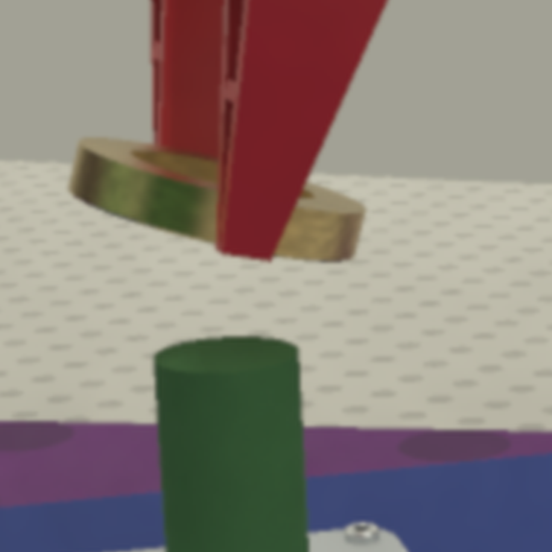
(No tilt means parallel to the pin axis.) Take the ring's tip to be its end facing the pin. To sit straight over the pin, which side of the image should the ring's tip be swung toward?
Right
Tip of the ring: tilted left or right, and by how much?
Left by 17°
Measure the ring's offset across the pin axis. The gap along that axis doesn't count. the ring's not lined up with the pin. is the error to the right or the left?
to the left
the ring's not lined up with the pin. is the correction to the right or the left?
to the right
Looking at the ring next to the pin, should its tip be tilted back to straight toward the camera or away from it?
Its tip should be tilted back away from the camera.
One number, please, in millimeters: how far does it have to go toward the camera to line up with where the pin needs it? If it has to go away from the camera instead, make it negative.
+8.8 mm
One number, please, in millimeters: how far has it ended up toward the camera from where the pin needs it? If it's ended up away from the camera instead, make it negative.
-8.8 mm
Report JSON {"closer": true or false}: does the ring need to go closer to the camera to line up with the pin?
{"closer": true}
